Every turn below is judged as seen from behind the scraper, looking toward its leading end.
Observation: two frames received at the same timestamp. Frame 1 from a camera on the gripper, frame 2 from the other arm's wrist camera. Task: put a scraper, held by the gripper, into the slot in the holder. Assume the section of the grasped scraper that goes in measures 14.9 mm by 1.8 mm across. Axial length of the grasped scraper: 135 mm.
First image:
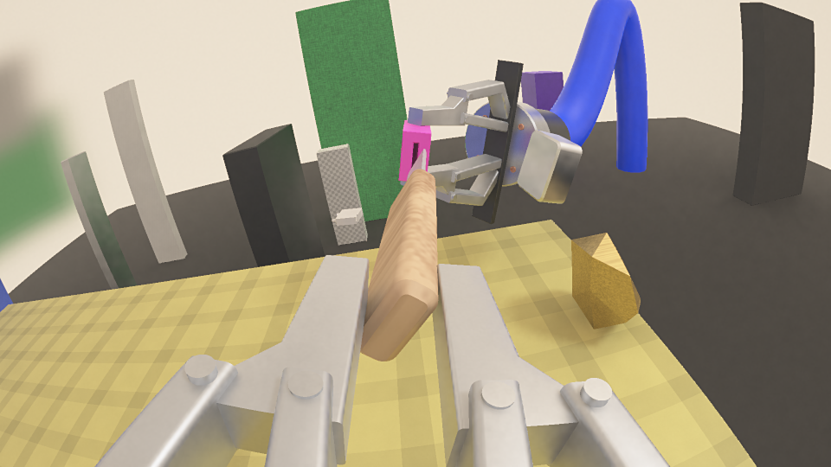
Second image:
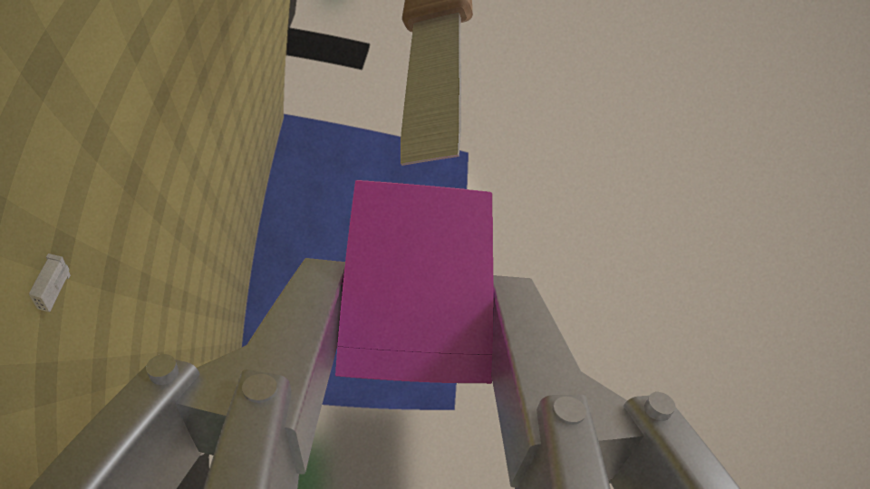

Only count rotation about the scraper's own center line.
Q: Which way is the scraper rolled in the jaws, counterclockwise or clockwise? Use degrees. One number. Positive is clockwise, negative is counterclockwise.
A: +26

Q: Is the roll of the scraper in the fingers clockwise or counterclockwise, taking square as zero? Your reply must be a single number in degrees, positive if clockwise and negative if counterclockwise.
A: +26
